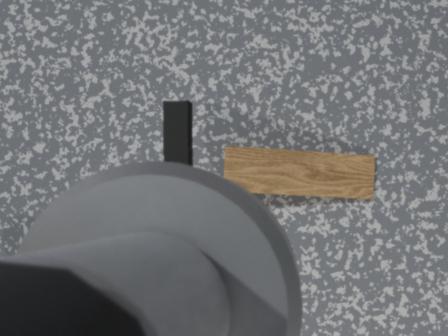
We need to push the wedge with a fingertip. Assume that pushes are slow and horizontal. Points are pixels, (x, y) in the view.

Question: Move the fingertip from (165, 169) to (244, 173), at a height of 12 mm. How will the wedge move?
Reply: It slides along with almost no turn.
